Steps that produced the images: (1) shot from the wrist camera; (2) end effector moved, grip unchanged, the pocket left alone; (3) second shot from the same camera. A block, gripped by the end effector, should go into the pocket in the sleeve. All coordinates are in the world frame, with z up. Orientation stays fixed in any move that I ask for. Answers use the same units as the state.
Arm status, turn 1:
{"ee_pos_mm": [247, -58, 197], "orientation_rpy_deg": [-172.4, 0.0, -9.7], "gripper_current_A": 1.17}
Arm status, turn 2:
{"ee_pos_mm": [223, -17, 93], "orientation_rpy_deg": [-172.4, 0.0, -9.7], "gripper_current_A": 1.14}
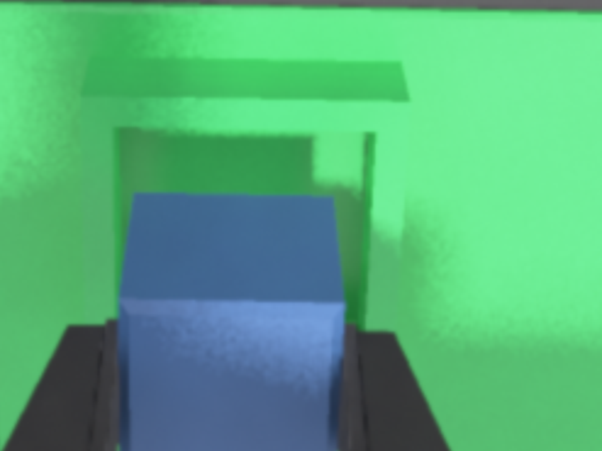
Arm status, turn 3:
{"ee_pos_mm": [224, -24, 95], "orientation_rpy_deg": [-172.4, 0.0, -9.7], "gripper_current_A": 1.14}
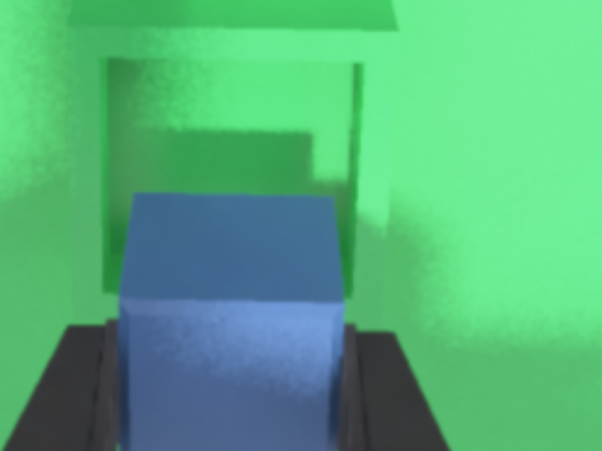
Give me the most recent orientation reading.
[-172.4, 0.0, -9.7]
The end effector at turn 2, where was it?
[223, -17, 93]
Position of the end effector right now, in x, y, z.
[224, -24, 95]
